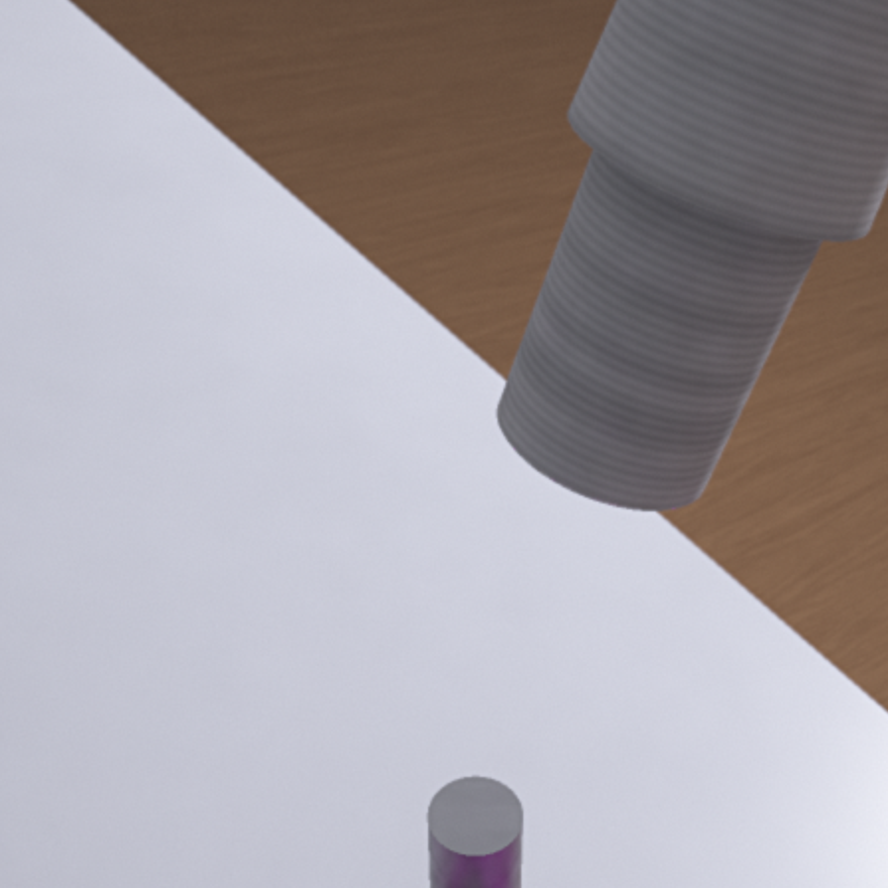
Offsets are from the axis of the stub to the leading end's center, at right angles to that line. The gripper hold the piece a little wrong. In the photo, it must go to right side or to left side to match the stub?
Left side
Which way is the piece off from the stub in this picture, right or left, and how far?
Right, 6.3 mm
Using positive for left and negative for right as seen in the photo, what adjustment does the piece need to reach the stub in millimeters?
+6.3 mm
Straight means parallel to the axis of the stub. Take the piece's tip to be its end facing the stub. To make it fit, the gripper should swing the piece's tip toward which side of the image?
Right
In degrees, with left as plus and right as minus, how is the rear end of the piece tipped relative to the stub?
-17.3°
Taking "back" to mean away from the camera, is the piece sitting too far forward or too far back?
too far back
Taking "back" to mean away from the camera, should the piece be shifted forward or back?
forward
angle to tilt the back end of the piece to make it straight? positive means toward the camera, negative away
+8.8°
